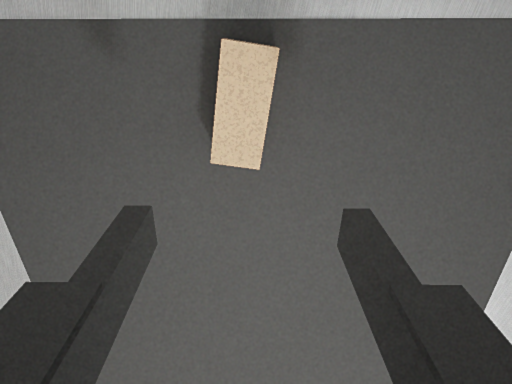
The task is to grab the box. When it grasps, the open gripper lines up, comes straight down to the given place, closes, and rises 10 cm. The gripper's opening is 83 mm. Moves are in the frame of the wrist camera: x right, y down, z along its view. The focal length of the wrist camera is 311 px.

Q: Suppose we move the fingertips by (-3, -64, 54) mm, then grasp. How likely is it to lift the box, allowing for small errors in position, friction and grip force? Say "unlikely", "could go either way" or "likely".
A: likely

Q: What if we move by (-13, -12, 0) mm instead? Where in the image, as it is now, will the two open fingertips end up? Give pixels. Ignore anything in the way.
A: (126, 197) and (309, 200)

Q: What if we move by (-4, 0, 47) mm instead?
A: (175, 215) and (312, 217)

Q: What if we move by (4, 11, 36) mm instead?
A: (183, 236) and (328, 237)

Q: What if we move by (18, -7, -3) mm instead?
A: (195, 208) and (381, 210)

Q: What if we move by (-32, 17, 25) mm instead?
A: (110, 250) and (267, 252)

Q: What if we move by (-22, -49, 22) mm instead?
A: (127, 125) and (286, 128)

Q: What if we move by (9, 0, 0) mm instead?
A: (175, 223) and (358, 225)
